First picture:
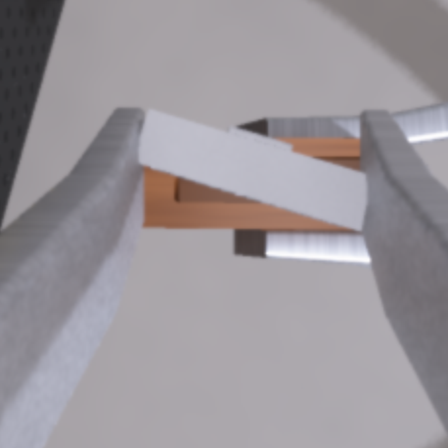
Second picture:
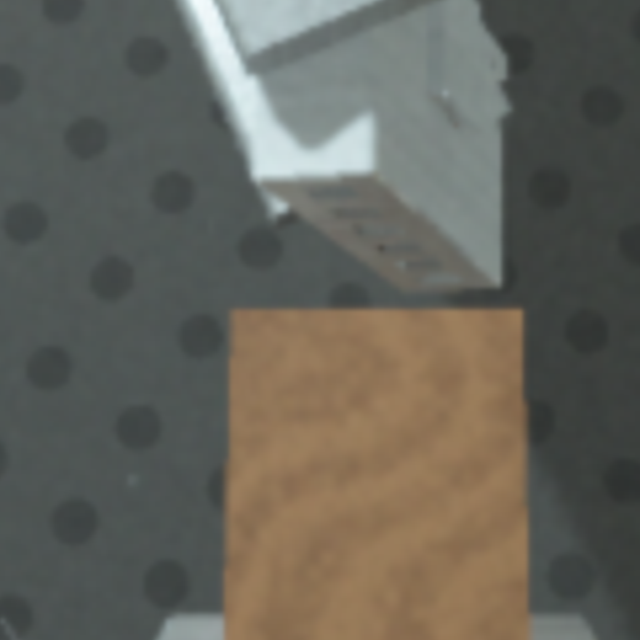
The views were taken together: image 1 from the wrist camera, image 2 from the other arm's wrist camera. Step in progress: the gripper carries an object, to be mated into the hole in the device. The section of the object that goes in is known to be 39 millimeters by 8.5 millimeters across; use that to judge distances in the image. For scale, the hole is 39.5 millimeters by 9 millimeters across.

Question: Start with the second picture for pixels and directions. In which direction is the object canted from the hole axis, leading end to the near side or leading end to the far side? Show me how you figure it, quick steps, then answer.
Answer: Leading end at (390,240)
10 mm back along its center line: (390,106)
If it were straight, that would be at (389,108)
The difference has a component of 2.0 px to the near side
At about 4.24 px/mm, that's 2.0 / 4.24 = 0.5 mm
Its back end leans asin(0.5 / 10) = 3° that way, so its leading end points to the far side
Answer: Far side
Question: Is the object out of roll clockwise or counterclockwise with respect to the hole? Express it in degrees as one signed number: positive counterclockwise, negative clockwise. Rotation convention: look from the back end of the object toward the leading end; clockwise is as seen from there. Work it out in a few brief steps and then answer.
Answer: Across its leading end, its midline runs from (333,243) to (446,236)
Matched to the hole, that would run from (331,239) to (448,240)
So it's rolled about 15° clockwise
Answer: -15
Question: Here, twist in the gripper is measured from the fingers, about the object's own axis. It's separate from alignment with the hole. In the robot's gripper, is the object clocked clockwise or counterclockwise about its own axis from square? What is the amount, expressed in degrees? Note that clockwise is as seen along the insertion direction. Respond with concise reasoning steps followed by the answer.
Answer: Across its leading end, its midline runs from (333,243) to (446,236)
Square in the fingers, that would run from (331,239) to (448,240)
So it's rolled about 15° clockwise
Answer: Clockwise, 15 degrees
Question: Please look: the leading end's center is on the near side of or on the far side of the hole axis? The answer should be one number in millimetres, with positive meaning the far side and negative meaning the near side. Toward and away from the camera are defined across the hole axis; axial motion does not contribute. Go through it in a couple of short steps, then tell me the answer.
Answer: Leading end at (390,240), hole at (385,387)
Gap along the axis ≈ 11.3 mm
Pushed straight in, it lands at (390,396)
Its miss has a component of 9.4 px to the far side
Scale that way ≈ 2.87 px/mm
Offset = 9.4 / 2.87 = 3.3 mm
Answer: 3.3
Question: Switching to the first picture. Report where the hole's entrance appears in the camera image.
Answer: (270,179)
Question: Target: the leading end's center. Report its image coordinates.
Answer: (251,174)
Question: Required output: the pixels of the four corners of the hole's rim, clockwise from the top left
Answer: (175,155), (366,156), (368,204), (173,202)
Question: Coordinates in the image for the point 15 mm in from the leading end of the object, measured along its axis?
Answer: (251,169)
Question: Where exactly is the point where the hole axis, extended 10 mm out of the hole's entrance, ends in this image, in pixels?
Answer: (268,177)
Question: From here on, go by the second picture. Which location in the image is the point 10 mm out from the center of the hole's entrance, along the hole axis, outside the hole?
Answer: (385,245)
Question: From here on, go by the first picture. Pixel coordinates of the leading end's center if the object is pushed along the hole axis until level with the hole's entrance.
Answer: (254,177)
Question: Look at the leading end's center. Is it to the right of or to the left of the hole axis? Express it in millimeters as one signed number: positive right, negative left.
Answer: -3.3
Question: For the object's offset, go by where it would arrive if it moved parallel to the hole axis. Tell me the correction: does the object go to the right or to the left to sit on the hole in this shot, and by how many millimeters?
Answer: To the right, 3.3 millimeters
